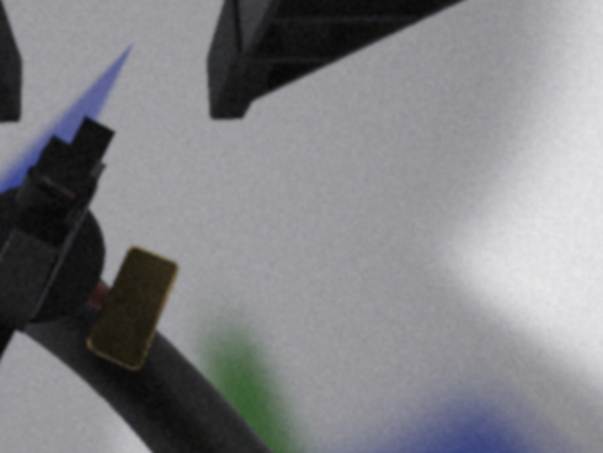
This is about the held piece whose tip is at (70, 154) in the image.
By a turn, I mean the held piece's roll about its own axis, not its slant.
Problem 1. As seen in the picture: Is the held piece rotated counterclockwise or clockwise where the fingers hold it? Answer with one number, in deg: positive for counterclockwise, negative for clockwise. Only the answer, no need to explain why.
-5
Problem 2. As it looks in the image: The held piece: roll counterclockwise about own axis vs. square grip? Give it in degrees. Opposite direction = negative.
-5
